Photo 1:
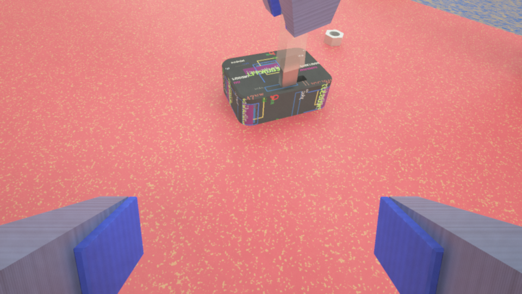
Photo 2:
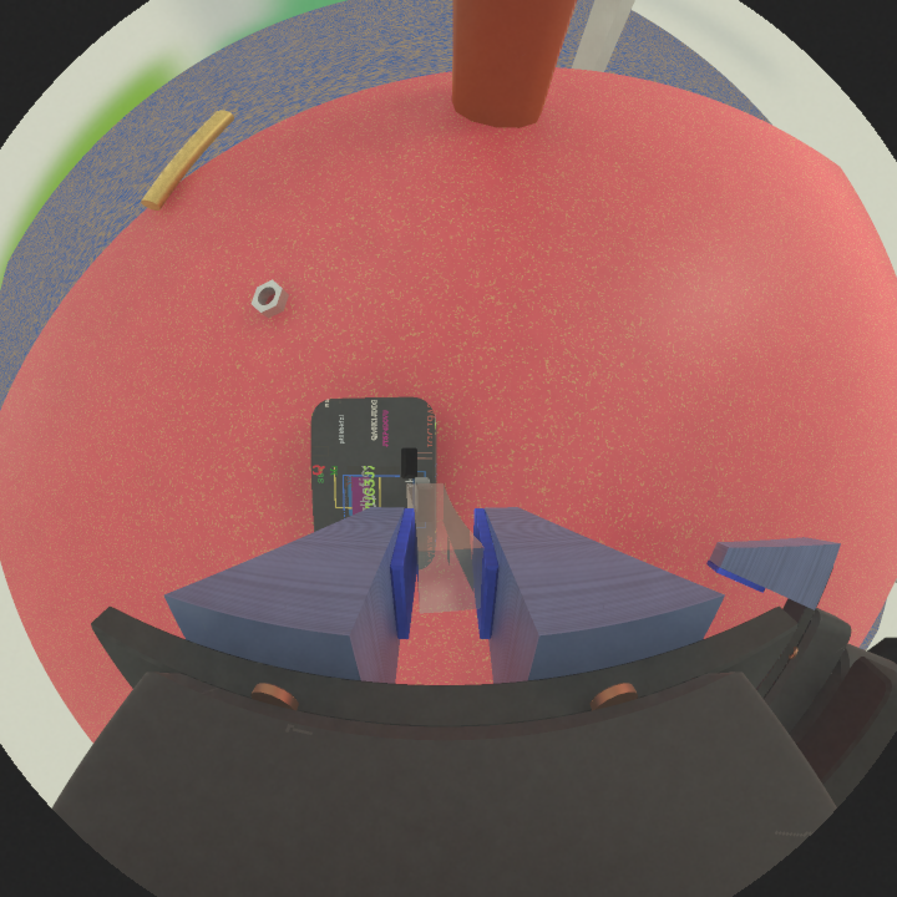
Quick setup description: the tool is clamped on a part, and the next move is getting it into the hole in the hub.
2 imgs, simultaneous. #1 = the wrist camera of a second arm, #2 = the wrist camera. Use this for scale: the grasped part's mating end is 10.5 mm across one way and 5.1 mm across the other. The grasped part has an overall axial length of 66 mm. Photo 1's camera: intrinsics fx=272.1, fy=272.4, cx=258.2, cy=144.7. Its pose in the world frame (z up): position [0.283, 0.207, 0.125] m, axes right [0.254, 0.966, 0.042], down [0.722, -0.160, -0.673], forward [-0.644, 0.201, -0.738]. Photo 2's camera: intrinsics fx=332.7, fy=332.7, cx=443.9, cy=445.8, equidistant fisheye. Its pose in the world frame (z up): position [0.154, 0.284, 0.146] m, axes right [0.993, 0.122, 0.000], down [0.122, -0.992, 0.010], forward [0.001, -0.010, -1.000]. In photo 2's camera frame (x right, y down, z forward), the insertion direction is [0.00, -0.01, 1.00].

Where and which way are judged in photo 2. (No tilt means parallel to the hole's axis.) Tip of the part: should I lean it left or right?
Right.
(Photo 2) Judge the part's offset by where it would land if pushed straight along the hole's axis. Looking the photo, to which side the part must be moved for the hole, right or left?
Left
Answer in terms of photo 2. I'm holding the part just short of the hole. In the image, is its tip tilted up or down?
Up
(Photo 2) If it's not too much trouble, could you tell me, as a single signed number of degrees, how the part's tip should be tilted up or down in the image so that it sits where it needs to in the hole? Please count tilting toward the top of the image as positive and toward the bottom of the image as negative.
-6.2°
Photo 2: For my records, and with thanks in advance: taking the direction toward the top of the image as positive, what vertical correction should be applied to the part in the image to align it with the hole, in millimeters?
+10.0 mm
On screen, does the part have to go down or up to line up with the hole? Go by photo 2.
Up
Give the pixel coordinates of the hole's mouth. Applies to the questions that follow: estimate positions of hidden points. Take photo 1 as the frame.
(297, 79)
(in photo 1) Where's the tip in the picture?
(287, 83)
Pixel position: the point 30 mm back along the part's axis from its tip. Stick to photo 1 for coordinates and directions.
(292, 43)
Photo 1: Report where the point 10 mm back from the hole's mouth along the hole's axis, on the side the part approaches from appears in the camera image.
(300, 65)
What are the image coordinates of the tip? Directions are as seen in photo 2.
(421, 490)
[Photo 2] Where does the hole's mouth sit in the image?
(409, 463)
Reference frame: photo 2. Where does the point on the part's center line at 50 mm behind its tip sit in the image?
(439, 545)
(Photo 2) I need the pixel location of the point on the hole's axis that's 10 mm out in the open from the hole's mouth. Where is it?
(406, 465)
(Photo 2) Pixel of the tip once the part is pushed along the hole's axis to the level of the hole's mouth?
(421, 490)
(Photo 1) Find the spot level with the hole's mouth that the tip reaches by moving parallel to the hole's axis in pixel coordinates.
(287, 85)
